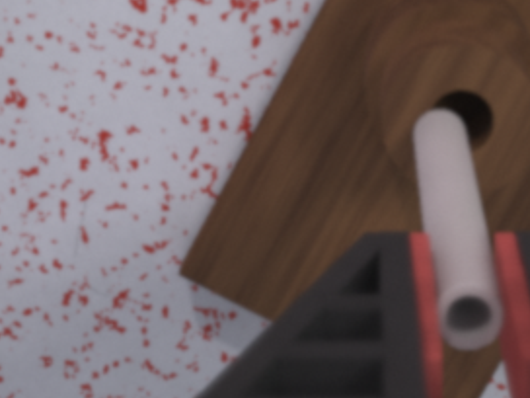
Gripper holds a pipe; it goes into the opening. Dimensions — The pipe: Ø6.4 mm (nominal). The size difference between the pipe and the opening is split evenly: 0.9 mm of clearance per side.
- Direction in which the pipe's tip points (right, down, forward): [0.00, -0.18, 0.98]
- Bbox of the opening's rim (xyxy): [428, 89, 494, 153]
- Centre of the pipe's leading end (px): (439,134)
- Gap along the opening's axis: 0.2 mm
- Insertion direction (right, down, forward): [0.00, -0.18, 0.98]
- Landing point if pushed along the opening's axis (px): (439,134)
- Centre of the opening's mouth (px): (461,121)
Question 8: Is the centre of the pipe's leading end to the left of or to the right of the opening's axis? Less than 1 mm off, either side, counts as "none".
Left
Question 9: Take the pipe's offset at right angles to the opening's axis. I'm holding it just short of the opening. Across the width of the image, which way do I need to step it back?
To the right.
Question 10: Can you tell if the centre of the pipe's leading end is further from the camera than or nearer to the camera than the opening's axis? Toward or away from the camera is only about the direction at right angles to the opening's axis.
Further
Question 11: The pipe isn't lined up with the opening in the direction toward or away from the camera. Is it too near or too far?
Too far
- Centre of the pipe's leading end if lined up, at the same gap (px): (461,122)
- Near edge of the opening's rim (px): (455,90)
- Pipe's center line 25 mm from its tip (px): (450,202)
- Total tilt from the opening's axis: 0.1 deg
